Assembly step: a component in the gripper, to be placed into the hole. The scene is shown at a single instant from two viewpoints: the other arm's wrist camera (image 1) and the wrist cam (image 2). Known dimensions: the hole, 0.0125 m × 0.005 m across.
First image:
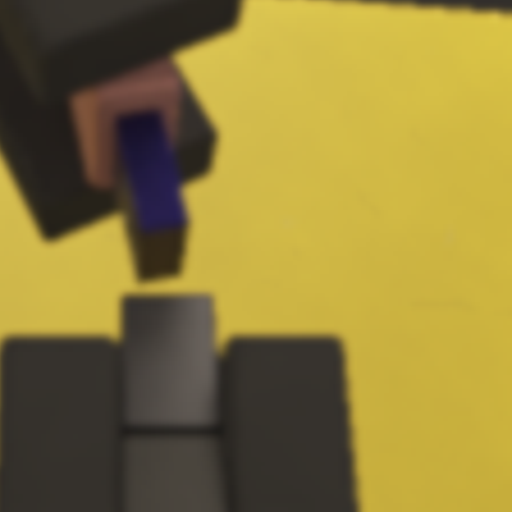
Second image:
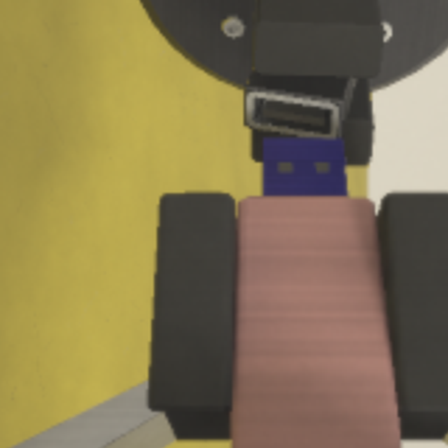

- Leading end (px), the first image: [163, 256]
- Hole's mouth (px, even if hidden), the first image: [164, 343]
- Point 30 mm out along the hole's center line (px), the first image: [155, 94]
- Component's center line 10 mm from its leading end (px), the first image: [139, 158]
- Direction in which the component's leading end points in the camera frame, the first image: [0.20, 0.84, -0.50]
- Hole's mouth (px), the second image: [291, 115]
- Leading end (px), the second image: [302, 146]
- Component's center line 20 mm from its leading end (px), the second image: [306, 262]
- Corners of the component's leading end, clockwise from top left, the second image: [261, 136], [343, 136], [341, 156], [261, 156]
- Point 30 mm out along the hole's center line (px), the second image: [244, 250]
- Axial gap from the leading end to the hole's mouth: 7.2 mm
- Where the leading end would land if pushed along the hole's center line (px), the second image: [311, 118]
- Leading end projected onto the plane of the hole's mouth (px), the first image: [165, 323]
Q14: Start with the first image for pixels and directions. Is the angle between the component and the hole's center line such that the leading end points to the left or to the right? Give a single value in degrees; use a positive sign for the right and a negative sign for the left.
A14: 11
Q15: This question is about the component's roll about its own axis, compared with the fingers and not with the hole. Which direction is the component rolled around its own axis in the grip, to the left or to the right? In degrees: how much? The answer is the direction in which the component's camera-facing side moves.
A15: 0 degrees
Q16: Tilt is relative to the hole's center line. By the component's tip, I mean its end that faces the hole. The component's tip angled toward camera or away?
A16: away
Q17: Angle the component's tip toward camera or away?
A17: toward
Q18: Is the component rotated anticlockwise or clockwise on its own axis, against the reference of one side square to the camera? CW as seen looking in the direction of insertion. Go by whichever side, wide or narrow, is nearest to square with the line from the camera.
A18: Anticlockwise
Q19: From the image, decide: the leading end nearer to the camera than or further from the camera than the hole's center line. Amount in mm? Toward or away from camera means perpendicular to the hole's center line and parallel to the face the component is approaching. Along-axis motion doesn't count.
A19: 3.0 mm nearer
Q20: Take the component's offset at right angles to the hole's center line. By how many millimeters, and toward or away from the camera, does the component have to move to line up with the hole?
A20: 3.0 mm away from the camera.
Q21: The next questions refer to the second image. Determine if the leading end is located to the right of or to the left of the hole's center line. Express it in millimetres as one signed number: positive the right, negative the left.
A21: 2.9
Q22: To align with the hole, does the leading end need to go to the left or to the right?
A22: Left
